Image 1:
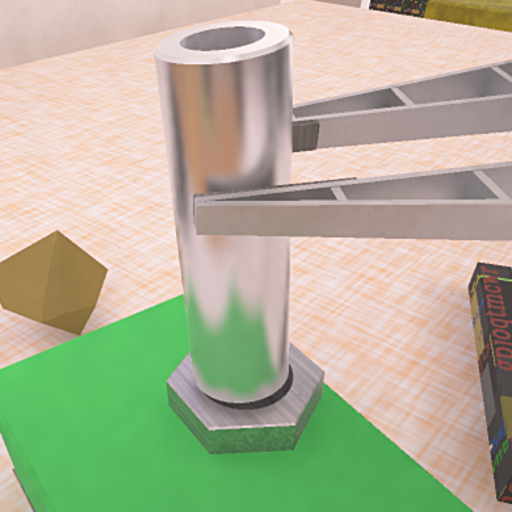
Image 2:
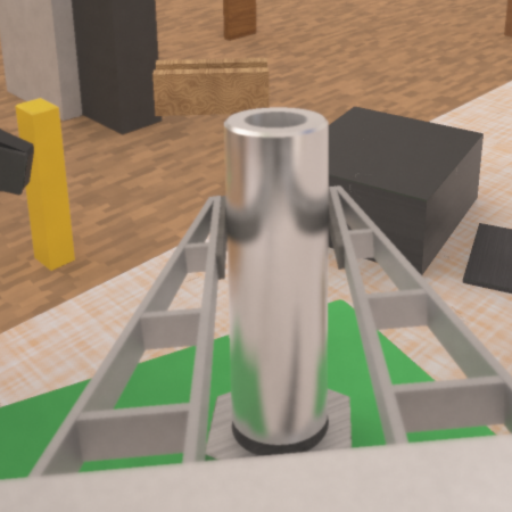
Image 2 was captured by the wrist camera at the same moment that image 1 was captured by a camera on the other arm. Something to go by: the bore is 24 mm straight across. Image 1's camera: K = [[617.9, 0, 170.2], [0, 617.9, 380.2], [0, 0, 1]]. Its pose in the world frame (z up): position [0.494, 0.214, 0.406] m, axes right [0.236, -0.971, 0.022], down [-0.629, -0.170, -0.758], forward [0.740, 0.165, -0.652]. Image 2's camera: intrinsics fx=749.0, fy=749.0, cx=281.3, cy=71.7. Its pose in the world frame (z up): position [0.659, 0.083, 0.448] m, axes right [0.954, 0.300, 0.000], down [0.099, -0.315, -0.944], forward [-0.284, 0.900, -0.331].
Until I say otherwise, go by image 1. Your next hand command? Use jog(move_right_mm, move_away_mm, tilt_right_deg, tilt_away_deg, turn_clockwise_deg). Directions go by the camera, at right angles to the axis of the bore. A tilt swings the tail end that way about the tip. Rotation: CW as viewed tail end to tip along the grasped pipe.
jog(1.2, 0.2, 3, -2, 0)
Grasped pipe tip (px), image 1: (240, 369)
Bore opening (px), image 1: (245, 375)
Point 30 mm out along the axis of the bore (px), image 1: (246, 275)
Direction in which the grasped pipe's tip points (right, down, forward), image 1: [0.12, 0.74, 0.66]
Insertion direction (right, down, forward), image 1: [0.07, 0.72, 0.69]
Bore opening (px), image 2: (280, 422)
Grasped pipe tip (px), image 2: (279, 411)
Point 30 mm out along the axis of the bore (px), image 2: (273, 313)
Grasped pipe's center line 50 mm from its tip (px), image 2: (277, 221)
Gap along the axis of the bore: 0.21 cm
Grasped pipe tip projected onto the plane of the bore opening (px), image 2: (280, 419)
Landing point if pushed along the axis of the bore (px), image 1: (240, 375)
